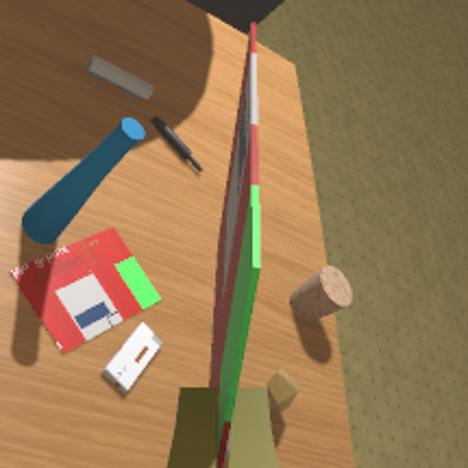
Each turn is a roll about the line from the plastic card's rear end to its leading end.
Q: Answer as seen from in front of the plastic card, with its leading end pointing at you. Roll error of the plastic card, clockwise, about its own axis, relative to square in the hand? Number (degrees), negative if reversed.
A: -8

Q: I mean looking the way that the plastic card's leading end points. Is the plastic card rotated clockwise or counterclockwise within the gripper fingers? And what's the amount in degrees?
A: Clockwise, 8 degrees

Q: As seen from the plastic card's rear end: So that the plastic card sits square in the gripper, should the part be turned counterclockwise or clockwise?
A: Counterclockwise
